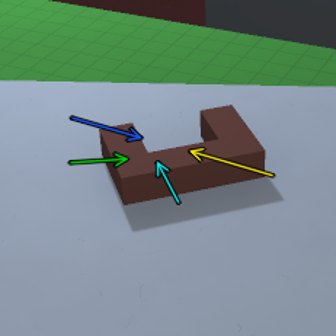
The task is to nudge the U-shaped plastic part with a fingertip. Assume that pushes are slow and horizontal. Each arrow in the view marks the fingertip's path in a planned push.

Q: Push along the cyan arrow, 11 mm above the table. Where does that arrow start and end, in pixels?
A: From [178, 202] to [157, 162]

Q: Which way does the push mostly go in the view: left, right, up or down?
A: up

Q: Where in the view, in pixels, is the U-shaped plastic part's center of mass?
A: [182, 156]

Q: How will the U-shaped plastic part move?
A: It slides, and turns clockwise by about 20° (seen from above).
